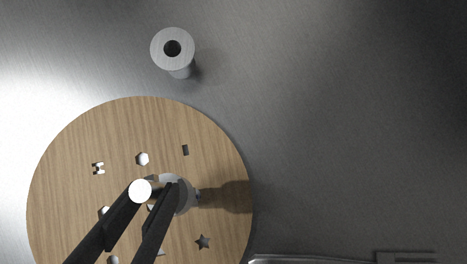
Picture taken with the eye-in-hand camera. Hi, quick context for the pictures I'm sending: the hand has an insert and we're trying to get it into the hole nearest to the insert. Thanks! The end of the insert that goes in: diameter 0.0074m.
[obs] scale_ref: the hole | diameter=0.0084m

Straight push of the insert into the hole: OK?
No. Swing the insert's back end 6° to the right and 7° toward the bottom of the picture, pivoting on its tip. Shift the insert 2 mm toward the top of the picture. Then slide it straight in.
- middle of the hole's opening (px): (194, 195)
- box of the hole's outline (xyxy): [187, 188, 201, 202]
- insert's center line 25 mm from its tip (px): (181, 197)
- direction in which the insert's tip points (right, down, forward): [0.12, 0.23, 0.97]
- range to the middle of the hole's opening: 20.2 cm
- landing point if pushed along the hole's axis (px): (193, 198)
